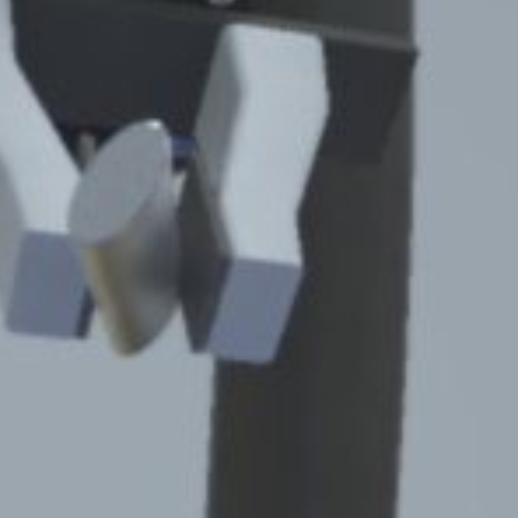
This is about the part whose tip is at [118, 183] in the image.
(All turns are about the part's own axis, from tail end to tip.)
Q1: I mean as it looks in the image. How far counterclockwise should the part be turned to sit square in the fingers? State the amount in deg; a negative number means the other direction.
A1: 31
